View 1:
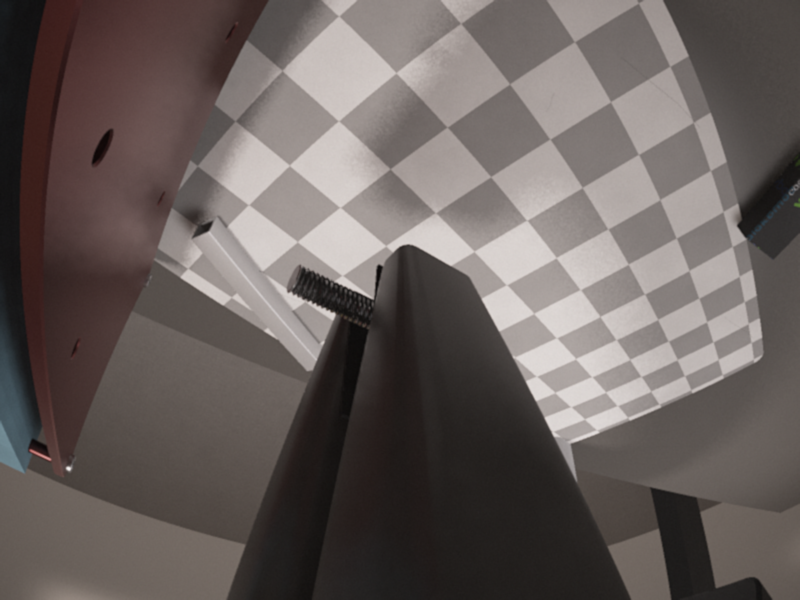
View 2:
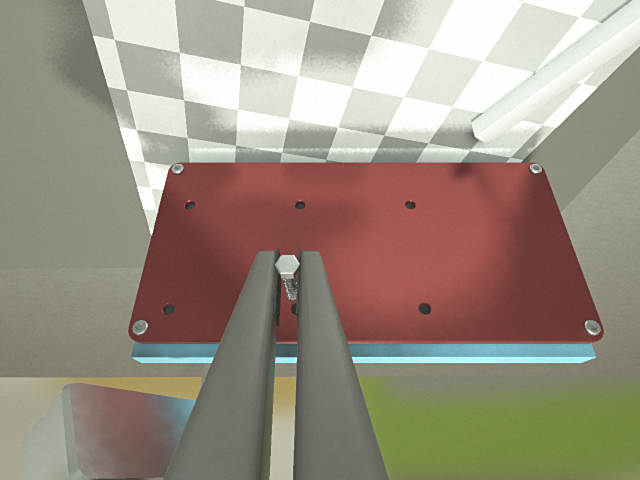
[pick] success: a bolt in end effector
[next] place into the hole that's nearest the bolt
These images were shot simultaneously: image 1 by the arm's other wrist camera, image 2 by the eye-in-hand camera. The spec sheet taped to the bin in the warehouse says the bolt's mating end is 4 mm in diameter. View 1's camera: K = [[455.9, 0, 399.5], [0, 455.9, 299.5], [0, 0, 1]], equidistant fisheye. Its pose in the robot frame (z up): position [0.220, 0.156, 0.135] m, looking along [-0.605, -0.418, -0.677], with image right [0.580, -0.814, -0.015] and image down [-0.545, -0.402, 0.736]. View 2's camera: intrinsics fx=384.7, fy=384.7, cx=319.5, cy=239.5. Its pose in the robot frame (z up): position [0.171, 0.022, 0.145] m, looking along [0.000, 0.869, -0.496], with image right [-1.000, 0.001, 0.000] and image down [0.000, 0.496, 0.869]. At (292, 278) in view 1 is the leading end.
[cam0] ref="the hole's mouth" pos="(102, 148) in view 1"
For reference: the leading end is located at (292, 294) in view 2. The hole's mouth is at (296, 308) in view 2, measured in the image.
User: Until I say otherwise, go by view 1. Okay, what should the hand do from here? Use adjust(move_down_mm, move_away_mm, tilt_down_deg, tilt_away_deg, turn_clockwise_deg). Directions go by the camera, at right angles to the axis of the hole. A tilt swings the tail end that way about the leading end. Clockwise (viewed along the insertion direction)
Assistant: adjust(-4.1, 3.9, 0, 0, 0)
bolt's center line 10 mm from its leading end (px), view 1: (361, 310)
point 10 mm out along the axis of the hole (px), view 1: (167, 180)
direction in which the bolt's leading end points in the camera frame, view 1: [-0.82, -0.40, -0.42]
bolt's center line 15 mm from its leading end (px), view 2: (289, 276)
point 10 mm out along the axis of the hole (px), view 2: (295, 299)
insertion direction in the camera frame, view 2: [0.00, 0.50, 0.87]
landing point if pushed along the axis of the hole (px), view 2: (297, 321)
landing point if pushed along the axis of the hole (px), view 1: (79, 174)

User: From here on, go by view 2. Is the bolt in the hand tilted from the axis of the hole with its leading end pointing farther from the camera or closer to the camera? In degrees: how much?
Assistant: 0°
